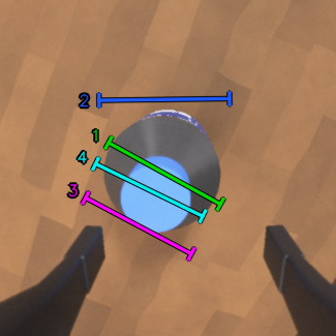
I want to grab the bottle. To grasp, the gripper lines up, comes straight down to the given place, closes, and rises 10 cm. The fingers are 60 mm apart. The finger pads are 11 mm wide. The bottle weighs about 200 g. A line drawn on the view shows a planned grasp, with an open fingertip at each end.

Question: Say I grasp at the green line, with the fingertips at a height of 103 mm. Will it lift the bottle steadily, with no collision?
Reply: Yes.
